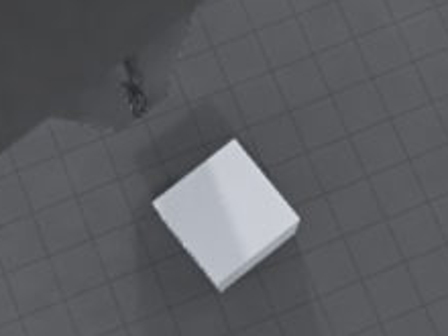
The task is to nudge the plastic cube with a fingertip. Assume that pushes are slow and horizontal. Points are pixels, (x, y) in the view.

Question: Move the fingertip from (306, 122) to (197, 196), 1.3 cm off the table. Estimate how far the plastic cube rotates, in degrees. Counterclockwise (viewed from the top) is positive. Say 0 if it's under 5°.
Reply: 59
